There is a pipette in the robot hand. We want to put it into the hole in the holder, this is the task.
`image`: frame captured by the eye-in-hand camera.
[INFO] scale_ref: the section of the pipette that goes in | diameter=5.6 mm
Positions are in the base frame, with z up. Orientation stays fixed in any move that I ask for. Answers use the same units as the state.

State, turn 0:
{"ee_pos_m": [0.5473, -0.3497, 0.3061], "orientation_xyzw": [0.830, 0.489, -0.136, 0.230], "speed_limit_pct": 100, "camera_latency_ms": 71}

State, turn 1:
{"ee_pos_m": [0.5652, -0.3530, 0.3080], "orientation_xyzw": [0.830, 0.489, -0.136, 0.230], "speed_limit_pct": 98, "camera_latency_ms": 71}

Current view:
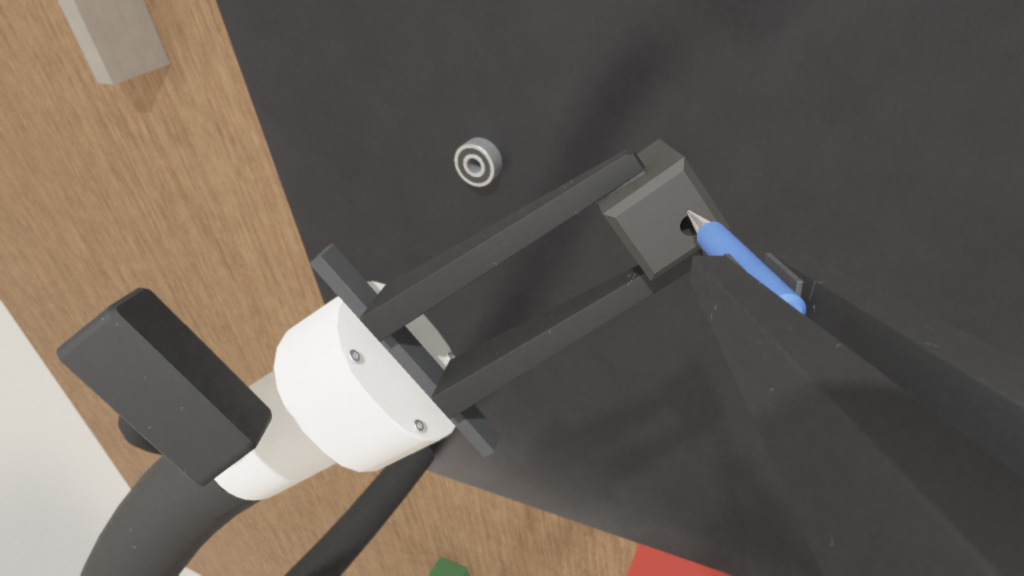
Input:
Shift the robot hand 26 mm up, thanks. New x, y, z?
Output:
[0.5652, -0.3530, 0.3340]
